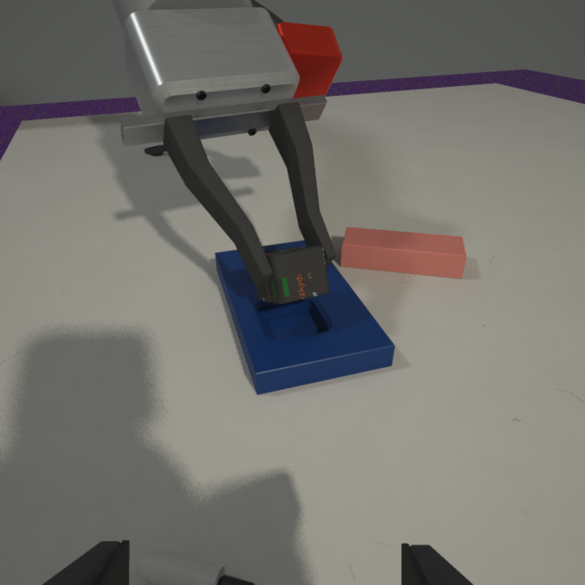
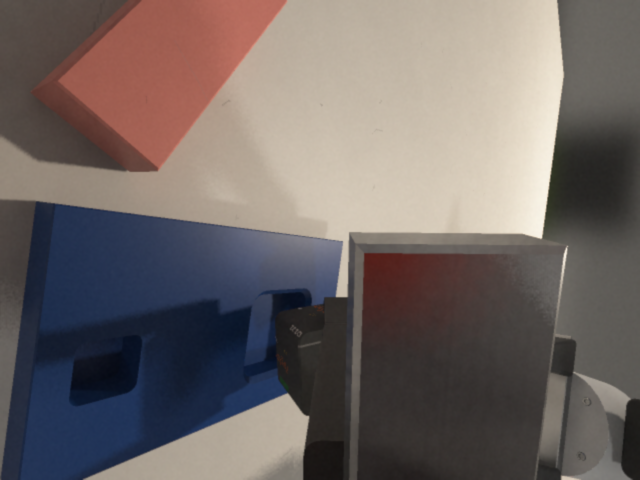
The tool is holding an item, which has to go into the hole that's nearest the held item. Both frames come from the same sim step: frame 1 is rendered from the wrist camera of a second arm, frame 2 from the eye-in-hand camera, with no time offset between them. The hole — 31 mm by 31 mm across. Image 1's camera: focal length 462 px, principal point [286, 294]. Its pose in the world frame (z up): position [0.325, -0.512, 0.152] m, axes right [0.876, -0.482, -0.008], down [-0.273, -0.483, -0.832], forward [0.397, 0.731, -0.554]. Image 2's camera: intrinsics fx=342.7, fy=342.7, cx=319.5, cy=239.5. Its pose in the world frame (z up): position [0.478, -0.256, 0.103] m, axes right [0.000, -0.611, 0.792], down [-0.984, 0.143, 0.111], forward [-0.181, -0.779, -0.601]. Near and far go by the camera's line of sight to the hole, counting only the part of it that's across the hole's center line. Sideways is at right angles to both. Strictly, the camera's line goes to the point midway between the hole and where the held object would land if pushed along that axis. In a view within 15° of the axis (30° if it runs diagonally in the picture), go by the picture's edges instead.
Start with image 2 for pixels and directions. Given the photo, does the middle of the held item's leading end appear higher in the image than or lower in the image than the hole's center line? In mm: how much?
1.0 mm higher

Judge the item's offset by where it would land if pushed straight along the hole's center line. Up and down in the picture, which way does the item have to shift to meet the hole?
Down

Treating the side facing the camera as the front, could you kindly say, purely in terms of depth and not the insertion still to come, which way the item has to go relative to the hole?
Toward the front

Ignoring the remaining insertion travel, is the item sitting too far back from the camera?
Yes.

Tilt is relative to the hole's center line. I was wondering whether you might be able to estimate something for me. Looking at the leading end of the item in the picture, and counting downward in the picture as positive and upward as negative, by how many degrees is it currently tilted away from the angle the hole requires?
-10°

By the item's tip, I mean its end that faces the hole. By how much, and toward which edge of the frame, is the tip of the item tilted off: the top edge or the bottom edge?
10° toward the top edge

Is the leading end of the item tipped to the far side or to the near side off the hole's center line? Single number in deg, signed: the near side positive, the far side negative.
-24

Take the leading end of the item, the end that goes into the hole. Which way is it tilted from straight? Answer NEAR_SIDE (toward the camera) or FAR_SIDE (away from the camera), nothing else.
FAR_SIDE

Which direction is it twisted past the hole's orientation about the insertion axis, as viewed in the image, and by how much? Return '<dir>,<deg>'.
counterclockwise,12

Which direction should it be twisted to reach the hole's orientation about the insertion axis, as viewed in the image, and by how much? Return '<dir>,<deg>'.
clockwise,12
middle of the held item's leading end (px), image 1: [293, 296]
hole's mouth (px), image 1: [291, 315]
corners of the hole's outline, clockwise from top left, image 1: [255, 303], [310, 294], [331, 327], [269, 339]
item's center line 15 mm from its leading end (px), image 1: [288, 266]
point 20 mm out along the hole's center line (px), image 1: [291, 282]
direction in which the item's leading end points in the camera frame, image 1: [0.15, 0.98, 0.15]
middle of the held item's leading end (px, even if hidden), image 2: [310, 341]
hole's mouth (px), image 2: [281, 332]
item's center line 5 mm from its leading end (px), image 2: [316, 346]
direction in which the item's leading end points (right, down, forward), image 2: [-0.44, -0.09, 0.89]
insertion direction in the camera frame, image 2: [-0.79, -0.11, 0.60]
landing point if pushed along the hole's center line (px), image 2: [285, 331]
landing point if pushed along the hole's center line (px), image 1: [293, 318]

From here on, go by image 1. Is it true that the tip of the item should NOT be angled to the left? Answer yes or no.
no

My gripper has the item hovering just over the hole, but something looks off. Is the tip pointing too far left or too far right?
Too far right.
